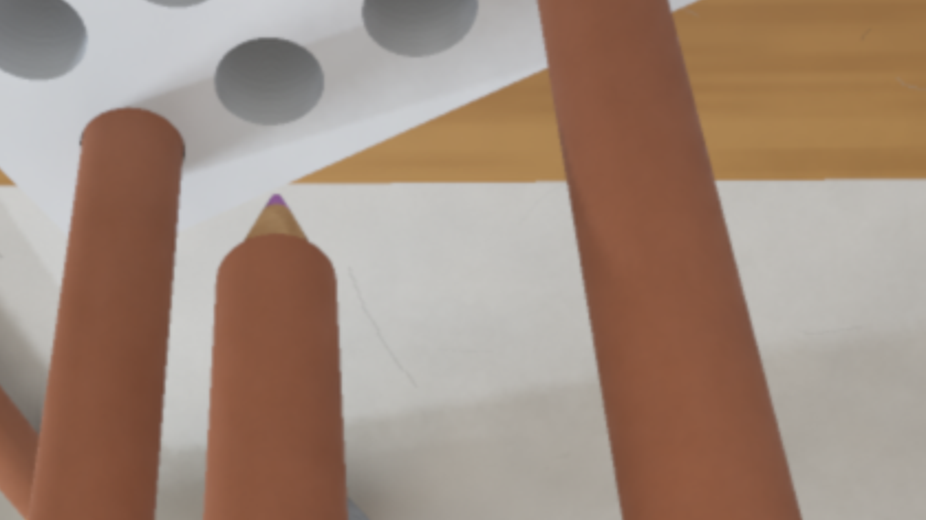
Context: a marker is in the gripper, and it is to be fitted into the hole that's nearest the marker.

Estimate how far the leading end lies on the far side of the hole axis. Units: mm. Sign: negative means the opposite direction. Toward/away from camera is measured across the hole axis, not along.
2.3
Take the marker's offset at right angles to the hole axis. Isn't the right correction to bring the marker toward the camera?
Yes
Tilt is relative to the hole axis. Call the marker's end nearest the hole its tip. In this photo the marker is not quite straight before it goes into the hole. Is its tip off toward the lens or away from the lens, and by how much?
Away from the lens, 9°
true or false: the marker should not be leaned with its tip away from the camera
true
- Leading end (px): (276, 198)
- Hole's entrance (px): (269, 82)
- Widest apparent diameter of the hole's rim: 110 px
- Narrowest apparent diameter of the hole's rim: 88 px
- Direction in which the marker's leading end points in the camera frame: [0.00, -0.68, 0.73]
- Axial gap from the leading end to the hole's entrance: 19.0 mm
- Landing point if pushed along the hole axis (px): (278, 97)
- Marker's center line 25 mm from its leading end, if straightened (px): (273, 353)
